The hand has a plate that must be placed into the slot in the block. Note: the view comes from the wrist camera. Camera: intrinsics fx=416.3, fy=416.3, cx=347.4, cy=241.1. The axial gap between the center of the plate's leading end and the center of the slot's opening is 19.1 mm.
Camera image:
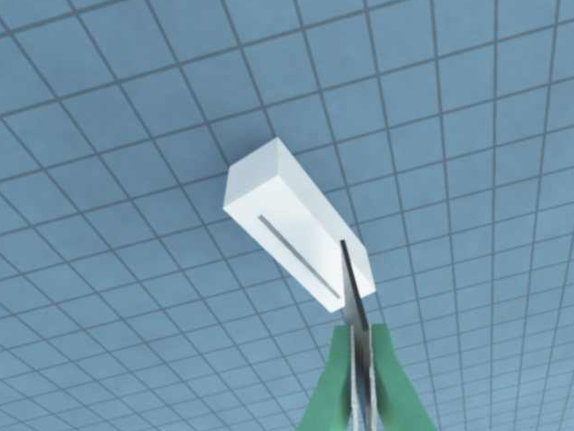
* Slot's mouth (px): (303, 261)
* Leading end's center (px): (346, 298)
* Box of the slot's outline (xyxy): [256, 214, 342, 299]
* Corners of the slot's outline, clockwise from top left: (256, 217), (262, 214), (342, 297), (337, 299)
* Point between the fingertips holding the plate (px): (361, 347)
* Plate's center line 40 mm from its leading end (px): (363, 371)
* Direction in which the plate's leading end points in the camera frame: [-0.16, -0.58, 0.79]
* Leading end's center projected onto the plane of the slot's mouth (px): (341, 268)
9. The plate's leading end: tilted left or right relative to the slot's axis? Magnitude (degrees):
Left, 2°
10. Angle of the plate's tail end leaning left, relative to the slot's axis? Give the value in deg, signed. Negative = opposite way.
-2
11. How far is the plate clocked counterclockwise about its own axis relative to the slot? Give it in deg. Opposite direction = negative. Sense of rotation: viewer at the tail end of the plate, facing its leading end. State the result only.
-28
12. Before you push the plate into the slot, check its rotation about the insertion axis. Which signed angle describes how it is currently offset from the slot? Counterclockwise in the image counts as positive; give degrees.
-28°
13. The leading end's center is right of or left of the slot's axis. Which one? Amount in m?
Right, 0.0173 m
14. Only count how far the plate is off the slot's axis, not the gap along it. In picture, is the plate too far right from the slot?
Yes
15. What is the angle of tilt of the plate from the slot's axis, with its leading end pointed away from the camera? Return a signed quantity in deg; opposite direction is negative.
4
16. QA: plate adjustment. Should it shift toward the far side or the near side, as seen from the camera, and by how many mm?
Near side, 7.8 mm
